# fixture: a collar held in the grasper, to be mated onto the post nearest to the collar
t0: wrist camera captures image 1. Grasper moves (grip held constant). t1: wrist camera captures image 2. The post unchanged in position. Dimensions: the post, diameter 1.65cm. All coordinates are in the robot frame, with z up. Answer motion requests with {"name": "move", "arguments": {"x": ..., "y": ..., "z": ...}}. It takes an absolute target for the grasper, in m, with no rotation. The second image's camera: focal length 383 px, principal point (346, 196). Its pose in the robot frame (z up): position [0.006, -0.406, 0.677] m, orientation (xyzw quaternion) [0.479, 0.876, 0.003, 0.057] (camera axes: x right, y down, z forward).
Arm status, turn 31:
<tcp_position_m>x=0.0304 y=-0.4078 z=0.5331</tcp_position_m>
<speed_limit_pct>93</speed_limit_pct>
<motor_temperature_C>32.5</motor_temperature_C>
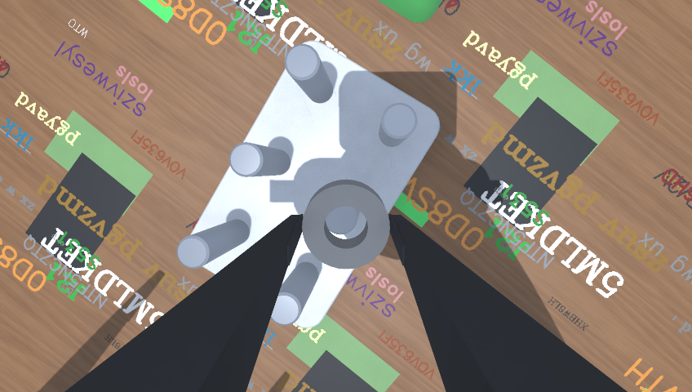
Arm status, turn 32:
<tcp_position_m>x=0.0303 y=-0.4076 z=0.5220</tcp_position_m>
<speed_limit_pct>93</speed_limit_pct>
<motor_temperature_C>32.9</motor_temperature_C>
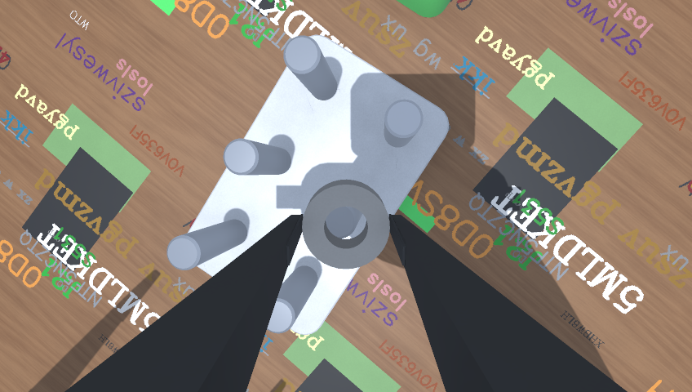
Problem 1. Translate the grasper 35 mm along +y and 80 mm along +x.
{"name": "move", "arguments": {"x": 0.1103, "y": -0.3726, "z": 0.5220}}

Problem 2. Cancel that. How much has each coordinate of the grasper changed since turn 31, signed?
x=-0.0001 y=0.0002 z=-0.0111

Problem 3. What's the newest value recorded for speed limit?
93%
